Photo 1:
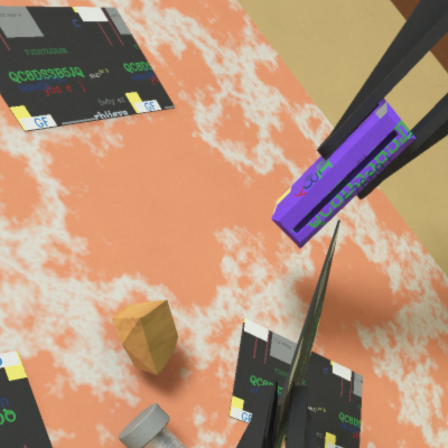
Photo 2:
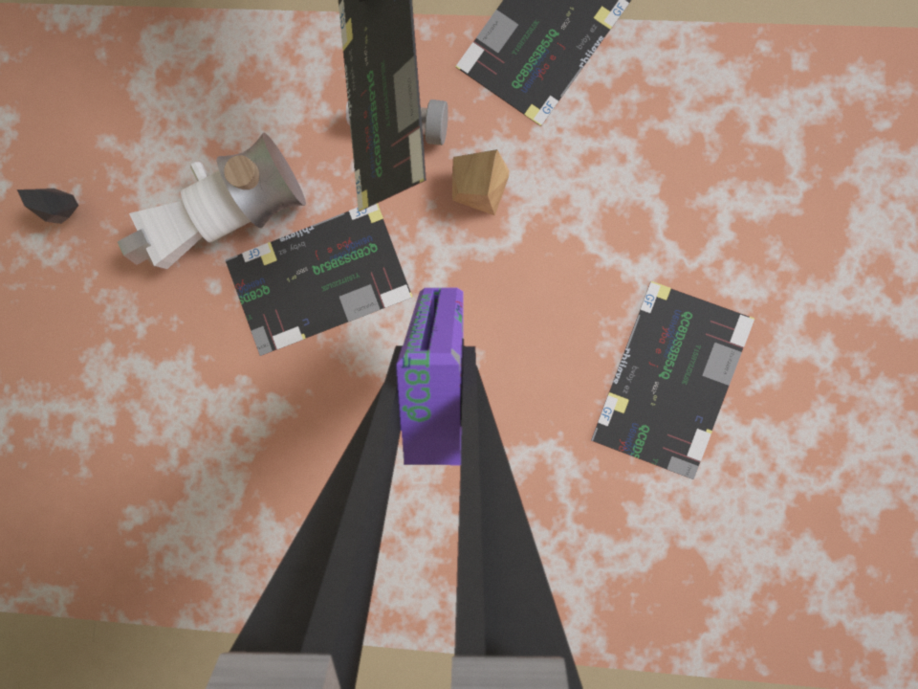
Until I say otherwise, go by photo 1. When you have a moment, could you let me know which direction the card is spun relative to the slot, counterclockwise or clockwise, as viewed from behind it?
Counterclockwise

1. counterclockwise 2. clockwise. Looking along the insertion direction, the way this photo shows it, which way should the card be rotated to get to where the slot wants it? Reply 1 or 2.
2

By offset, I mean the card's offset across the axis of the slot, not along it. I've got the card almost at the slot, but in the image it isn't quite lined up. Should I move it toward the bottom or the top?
top

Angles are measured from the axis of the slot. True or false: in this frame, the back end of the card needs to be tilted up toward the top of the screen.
True

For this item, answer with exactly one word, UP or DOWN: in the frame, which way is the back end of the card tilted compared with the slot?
DOWN

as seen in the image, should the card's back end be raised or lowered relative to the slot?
it should be raised.

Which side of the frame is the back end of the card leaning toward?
Left

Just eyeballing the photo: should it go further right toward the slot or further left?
It should go further right.

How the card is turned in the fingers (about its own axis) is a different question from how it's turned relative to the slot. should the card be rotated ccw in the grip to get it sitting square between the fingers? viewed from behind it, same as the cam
yes

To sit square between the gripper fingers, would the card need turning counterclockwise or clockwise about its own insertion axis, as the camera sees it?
Counterclockwise
